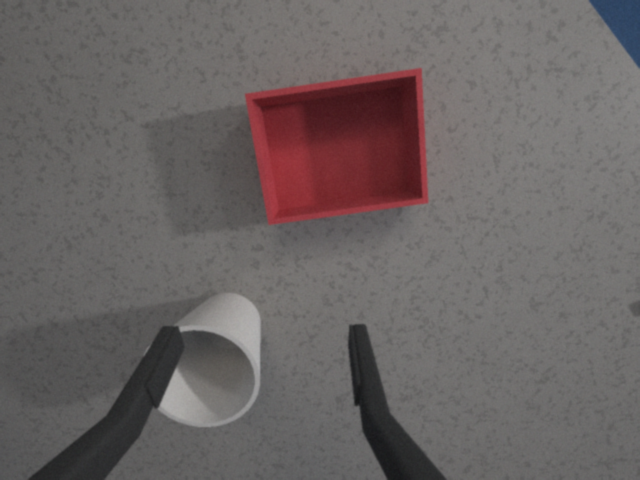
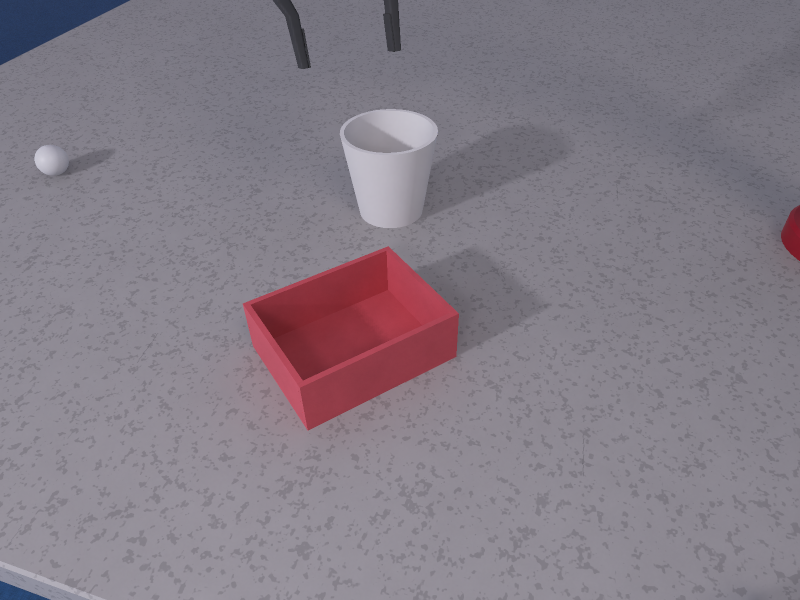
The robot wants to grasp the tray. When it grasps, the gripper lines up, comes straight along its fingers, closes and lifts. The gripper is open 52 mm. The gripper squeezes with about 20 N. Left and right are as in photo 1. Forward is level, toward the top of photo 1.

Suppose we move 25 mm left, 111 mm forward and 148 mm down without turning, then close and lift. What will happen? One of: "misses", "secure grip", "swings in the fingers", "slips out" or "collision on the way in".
misses
